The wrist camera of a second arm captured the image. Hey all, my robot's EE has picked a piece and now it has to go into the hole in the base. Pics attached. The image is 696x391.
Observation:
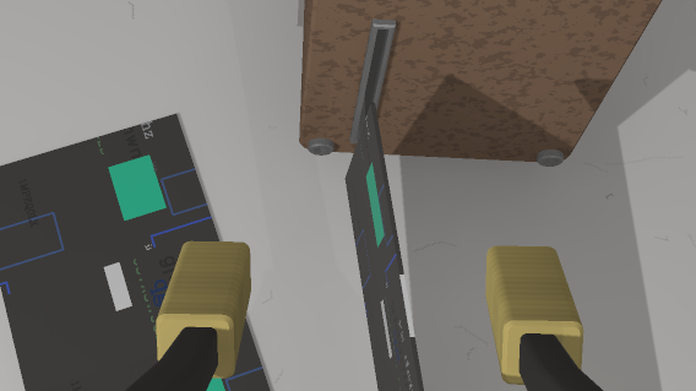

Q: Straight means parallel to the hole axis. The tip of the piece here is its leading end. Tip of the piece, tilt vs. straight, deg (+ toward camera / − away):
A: 8°
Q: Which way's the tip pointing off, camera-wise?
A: Toward the camera.
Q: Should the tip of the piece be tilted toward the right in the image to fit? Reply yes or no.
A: yes
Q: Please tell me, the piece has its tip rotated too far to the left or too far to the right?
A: Too far to the left.
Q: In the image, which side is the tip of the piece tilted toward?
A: Left
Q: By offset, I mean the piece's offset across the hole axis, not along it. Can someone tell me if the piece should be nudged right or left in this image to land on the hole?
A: It should be nudged right.
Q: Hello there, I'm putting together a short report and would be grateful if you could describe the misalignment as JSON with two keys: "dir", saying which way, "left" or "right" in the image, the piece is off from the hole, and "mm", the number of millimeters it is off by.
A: {"dir": "left", "mm": 2.7}
